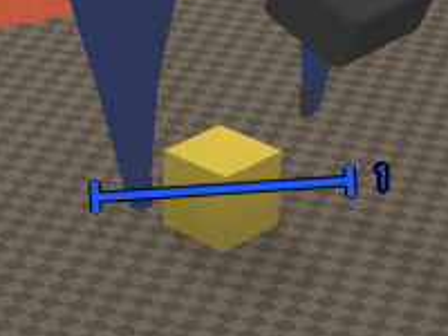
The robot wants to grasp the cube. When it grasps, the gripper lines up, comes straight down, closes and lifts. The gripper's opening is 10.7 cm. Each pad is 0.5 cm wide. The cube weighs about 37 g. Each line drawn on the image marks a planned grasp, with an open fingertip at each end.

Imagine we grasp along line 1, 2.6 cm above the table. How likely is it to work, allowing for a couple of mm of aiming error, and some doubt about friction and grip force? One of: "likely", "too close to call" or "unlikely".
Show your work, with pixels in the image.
Open fingertips: [95, 197] and [350, 180]
Way in: clear.
The fingers overlap it by 0.9 cm from their tips.
They meet a corner or a slope.
That's too steep for friction to hold.
Answer: unlikely
